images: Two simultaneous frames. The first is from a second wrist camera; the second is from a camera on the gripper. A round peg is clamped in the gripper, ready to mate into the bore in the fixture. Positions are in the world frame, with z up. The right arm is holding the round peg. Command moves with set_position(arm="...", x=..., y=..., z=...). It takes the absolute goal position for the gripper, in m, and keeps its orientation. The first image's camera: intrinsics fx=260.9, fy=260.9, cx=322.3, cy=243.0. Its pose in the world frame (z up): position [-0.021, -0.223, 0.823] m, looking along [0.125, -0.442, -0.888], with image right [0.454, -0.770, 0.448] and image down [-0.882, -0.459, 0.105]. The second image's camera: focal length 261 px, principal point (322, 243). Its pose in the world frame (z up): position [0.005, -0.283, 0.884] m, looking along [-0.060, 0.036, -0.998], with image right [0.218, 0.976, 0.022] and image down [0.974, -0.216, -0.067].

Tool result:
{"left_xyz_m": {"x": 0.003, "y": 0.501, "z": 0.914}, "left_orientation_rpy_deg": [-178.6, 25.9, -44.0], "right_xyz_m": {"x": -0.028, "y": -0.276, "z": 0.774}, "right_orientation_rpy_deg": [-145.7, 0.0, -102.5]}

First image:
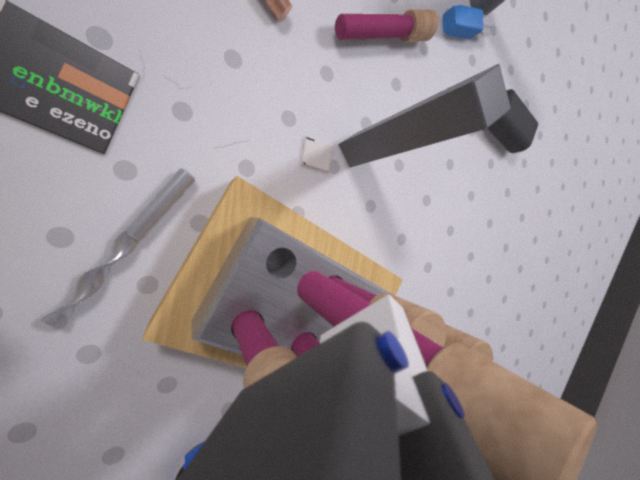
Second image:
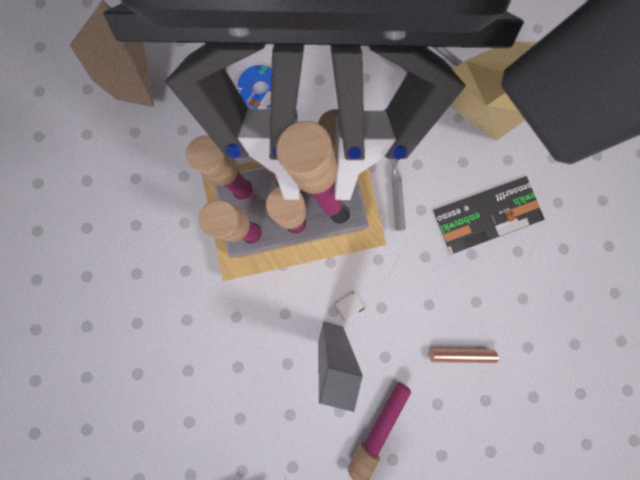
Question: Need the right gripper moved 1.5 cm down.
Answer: set_position(arm="right", x=-0.028, y=-0.276, z=0.759)
